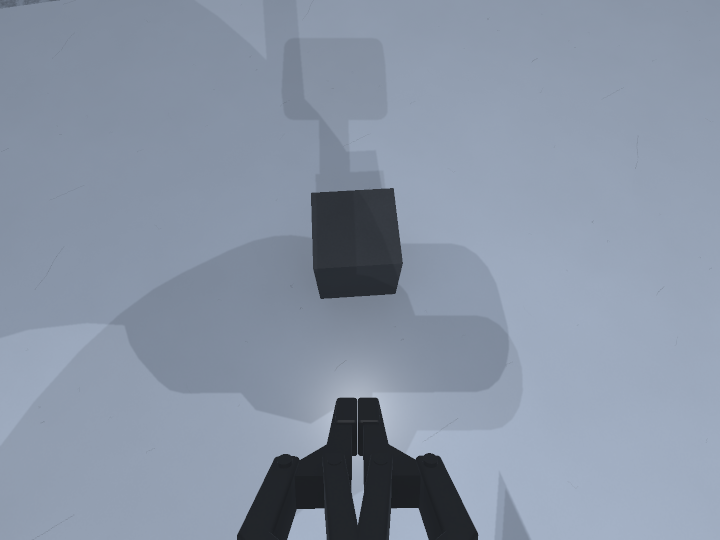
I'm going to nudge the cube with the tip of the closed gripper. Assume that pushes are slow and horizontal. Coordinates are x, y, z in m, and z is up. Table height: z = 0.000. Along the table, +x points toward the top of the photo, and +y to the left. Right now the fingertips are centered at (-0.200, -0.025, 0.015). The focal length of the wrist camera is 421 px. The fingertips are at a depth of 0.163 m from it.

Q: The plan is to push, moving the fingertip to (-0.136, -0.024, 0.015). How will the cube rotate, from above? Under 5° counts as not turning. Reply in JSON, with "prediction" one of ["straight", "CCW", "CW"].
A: {"prediction": "straight"}

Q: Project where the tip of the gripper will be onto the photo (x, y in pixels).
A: (354, 264)

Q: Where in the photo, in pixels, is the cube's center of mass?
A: (355, 246)

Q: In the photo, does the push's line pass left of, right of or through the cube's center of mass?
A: Through it

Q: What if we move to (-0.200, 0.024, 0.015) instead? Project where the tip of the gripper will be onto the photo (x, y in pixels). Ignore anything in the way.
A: (228, 413)

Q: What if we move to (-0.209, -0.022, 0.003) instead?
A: (348, 442)
